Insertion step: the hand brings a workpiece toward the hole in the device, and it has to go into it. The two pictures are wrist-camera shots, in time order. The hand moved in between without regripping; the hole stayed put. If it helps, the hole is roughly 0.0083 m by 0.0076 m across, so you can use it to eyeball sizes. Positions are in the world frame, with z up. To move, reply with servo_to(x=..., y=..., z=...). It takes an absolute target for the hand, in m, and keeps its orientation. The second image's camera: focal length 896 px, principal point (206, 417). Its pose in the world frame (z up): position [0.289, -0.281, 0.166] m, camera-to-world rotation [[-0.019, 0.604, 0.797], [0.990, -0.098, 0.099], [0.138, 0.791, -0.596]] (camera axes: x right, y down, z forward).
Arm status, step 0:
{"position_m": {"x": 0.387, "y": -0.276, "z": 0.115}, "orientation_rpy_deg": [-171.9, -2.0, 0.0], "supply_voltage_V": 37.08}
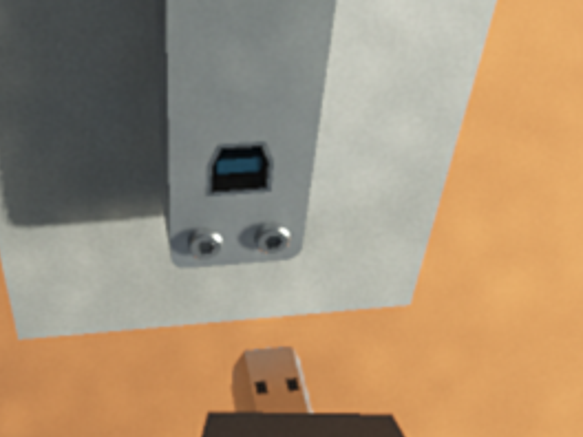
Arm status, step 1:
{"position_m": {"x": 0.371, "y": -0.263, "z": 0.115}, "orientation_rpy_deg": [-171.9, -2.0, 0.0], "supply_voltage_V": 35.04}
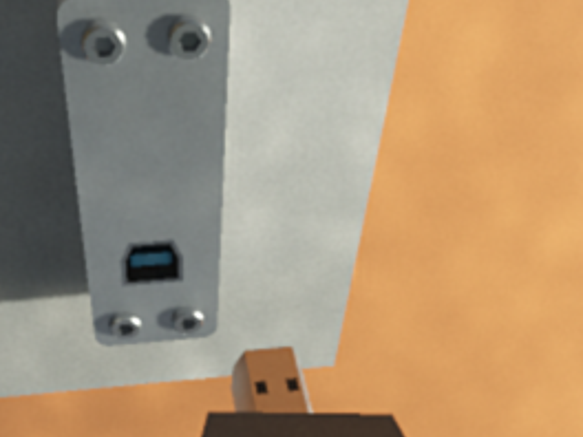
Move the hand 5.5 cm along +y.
servo_to(x=0.371, y=-0.208, z=0.115)
